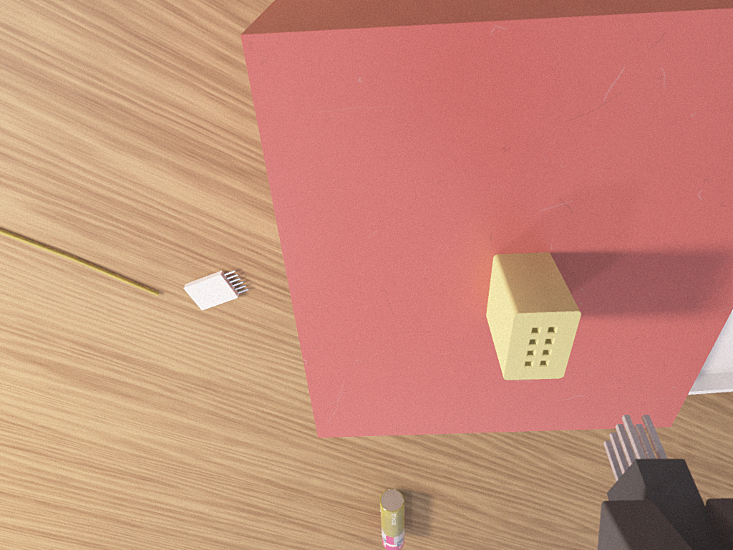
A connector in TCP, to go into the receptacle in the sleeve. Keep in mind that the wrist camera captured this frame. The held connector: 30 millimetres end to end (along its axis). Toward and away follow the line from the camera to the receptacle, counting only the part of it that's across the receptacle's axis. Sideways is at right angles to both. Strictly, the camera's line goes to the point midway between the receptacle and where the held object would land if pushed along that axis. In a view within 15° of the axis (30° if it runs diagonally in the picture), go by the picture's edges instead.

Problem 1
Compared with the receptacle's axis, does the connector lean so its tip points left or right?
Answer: right
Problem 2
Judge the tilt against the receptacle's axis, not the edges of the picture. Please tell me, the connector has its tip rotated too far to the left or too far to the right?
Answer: Too far to the right.
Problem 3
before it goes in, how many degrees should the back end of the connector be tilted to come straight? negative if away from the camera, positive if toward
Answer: +7.7°
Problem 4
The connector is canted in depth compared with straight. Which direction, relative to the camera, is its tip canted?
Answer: Toward the camera
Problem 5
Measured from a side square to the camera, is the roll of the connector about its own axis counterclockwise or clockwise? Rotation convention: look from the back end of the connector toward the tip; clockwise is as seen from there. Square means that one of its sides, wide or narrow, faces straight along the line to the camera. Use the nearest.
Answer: clockwise
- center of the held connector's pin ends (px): x=625, y=429
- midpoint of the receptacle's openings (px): x=540, y=347
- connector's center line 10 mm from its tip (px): x=645, y=483
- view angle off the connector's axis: 66.3°
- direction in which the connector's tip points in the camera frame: [0.01, -0.72, 0.69]
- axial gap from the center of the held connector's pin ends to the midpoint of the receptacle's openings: 21.5 mm
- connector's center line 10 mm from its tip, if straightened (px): x=649, y=479
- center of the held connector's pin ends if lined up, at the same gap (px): x=571, y=429
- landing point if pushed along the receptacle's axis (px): x=585, y=347
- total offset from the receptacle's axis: 10.2 mm
